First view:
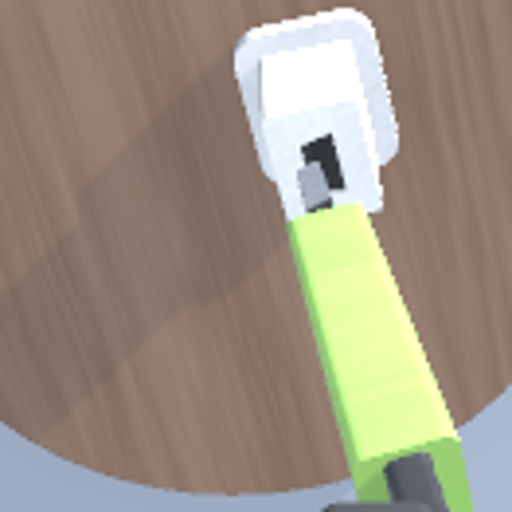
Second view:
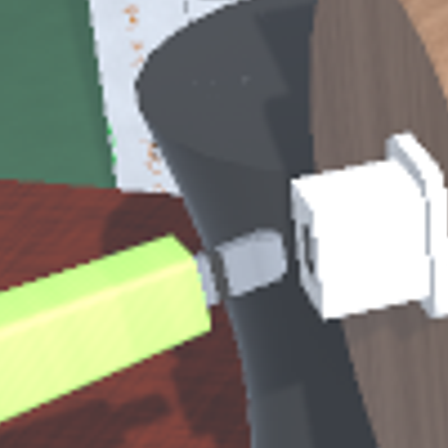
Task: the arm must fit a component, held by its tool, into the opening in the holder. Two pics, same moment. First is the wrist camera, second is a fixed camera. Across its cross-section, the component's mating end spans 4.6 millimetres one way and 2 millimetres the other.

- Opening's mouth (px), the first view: [322, 165]
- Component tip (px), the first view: [310, 181]
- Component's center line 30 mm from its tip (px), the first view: [395, 437]
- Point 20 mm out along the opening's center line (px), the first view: [335, 312]
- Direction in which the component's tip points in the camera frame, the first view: [-0.23, -0.63, 0.74]
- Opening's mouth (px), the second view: [307, 249]
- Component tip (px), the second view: [280, 248]
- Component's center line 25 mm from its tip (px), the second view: [16, 349]
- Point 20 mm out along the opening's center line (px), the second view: [85, 297]
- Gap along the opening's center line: 2.2 mm
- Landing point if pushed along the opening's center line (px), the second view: [304, 242]
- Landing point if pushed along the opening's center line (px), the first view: [308, 166]
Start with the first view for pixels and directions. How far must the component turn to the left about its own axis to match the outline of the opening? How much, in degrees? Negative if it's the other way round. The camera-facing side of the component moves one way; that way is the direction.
1.6
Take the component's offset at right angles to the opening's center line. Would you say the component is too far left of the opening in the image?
Yes
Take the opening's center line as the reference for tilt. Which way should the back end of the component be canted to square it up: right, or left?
It should be canted left.
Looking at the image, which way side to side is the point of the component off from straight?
Left
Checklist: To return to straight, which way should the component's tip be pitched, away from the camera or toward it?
The tip should be pitched 4.7° away from the camera.
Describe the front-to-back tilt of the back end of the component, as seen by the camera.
Leaning away from the camera
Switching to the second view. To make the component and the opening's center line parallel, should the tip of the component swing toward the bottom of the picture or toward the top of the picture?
Down
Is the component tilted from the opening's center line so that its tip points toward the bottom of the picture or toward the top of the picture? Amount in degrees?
Up, 8.8°
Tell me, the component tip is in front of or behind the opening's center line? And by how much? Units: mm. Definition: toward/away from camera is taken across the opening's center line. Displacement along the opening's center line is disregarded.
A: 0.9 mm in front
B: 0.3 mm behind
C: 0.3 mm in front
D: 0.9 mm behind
D
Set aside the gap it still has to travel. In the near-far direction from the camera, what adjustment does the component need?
Move it nearer the camera.
